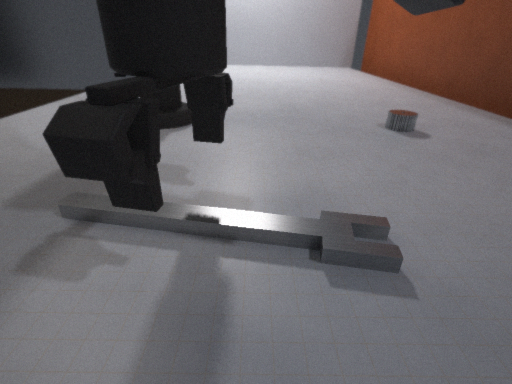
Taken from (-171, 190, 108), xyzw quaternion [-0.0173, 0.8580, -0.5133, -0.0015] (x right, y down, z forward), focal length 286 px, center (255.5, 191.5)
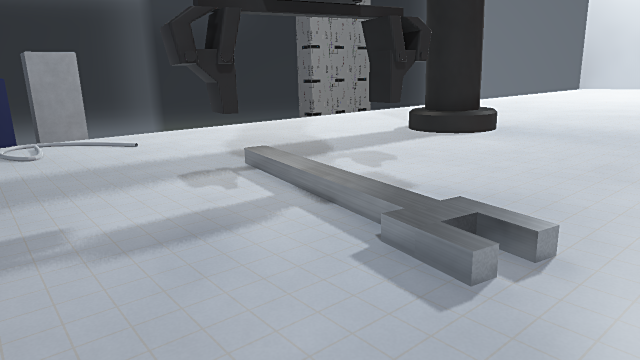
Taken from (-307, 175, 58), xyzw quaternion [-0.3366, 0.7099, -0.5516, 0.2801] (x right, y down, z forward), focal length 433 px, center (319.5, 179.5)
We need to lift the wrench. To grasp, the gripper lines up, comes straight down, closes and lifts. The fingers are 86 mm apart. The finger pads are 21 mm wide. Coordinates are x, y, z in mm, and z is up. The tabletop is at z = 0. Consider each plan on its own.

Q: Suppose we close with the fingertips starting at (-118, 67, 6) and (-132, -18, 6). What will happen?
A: It's held firmly, and lifts cleanly.

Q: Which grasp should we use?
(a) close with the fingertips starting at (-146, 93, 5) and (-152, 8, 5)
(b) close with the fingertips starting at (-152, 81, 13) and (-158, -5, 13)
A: (a)

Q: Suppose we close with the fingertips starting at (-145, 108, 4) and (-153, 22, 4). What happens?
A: It's held firmly, and lifts cleanly.

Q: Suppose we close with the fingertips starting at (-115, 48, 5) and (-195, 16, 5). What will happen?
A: A finger hits the wrench on the way in.

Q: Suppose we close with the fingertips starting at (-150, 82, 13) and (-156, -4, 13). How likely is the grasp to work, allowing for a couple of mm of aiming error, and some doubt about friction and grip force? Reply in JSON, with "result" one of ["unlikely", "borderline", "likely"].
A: {"result": "unlikely"}

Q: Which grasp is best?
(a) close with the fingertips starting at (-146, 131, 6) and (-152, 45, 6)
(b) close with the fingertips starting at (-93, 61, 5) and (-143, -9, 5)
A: (b)

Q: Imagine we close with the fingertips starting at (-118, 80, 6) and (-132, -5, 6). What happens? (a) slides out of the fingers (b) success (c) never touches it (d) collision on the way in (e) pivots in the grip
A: b

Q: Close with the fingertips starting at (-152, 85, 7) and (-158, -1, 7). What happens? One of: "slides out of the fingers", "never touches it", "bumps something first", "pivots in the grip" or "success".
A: success
